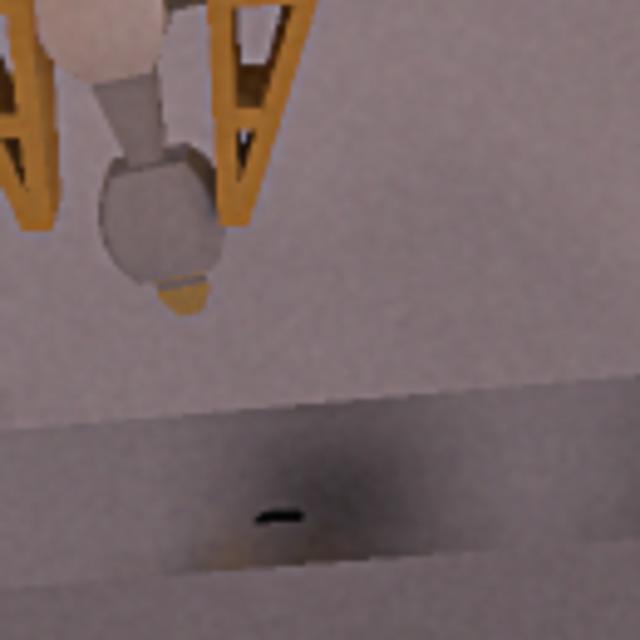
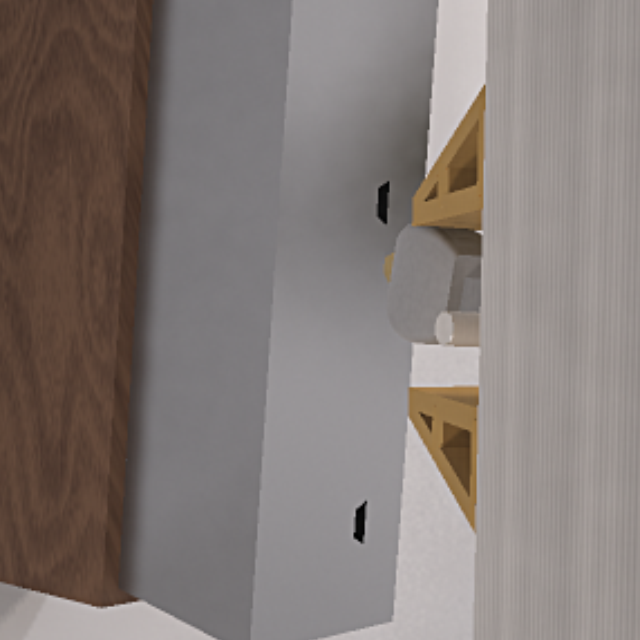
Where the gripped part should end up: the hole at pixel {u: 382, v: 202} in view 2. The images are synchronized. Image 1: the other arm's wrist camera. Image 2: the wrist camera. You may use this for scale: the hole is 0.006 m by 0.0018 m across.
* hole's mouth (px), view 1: (279, 516)
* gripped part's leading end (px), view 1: (191, 312)
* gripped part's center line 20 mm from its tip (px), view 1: (140, 132)
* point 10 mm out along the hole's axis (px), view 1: (268, 446)
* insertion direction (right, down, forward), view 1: [0.14, 0.60, 0.79]
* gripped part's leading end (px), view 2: (387, 264)
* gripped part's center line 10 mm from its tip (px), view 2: (432, 282)
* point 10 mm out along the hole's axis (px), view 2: (437, 205)
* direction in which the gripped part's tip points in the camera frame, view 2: [-0.50, -0.21, 0.84]
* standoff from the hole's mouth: 16.6 mm
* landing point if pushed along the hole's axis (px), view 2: (295, 255)
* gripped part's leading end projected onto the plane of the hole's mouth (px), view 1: (212, 431)
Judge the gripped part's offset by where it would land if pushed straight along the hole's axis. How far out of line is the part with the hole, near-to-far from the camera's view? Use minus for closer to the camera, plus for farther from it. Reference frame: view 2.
-13.8 mm
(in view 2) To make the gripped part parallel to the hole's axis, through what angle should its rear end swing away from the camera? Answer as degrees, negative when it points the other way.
13
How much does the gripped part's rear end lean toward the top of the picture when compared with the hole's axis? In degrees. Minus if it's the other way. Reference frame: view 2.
-7
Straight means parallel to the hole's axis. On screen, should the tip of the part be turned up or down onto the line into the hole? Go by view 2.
down
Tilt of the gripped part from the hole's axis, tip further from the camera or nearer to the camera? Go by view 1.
nearer
